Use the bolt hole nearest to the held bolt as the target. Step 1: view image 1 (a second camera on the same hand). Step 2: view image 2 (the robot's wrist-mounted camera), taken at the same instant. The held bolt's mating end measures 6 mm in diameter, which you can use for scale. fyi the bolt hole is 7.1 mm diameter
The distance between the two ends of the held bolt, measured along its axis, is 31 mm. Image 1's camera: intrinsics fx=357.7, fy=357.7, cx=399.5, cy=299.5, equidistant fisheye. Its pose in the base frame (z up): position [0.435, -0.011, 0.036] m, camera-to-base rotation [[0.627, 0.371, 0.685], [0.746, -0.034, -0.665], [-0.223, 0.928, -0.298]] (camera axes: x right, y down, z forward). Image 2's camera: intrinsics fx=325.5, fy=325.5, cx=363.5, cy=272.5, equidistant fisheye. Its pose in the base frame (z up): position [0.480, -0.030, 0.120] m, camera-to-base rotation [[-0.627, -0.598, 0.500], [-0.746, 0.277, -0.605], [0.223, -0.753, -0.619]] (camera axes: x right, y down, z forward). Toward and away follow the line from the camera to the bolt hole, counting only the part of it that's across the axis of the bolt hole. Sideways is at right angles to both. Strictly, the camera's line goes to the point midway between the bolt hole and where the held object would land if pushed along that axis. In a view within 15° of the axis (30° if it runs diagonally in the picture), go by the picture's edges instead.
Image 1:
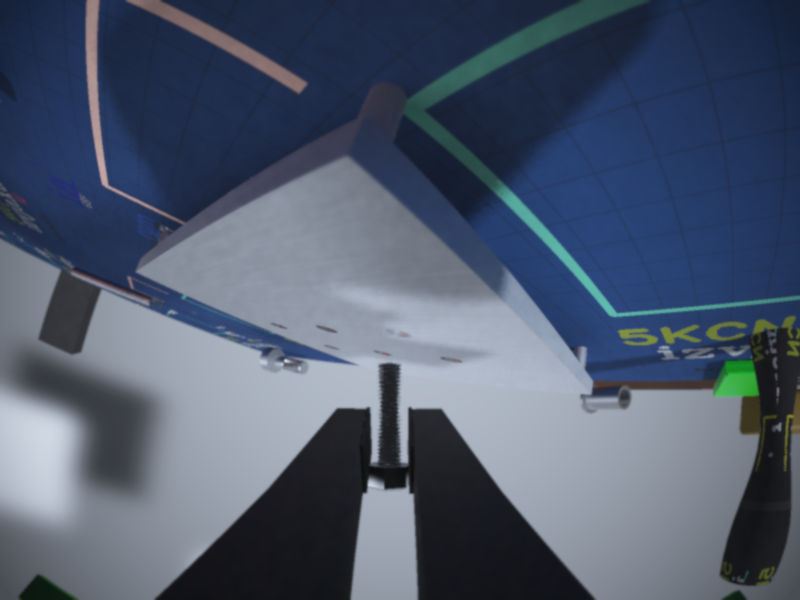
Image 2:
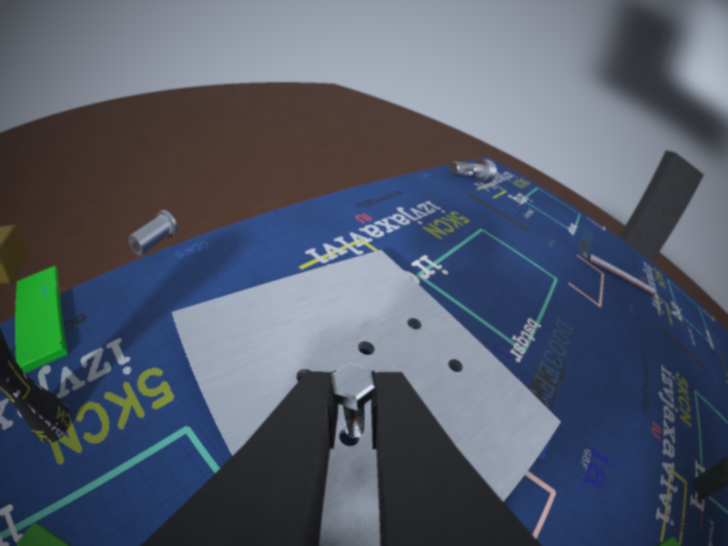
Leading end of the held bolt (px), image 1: (389, 364)
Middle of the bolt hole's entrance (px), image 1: (398, 333)
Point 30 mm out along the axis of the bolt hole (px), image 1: (370, 450)
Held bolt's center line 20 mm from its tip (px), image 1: (389, 445)
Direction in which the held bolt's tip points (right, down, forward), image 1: [0.00, -0.95, 0.30]
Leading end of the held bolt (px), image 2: (355, 429)
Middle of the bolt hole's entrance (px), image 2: (349, 436)
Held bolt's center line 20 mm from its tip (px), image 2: (353, 400)
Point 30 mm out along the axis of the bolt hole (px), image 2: (371, 395)
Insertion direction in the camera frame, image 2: [-0.22, 0.75, 0.62]
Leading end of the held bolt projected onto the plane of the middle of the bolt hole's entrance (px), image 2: (350, 438)
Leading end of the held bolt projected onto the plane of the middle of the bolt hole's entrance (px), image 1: (397, 332)

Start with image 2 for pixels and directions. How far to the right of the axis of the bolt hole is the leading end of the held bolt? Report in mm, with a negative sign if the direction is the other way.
1

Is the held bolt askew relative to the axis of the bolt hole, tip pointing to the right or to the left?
Right

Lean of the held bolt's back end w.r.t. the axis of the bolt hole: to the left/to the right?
Left

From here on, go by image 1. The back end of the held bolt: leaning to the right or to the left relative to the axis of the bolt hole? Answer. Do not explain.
Right

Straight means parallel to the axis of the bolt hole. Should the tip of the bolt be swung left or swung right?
It should be swung right.
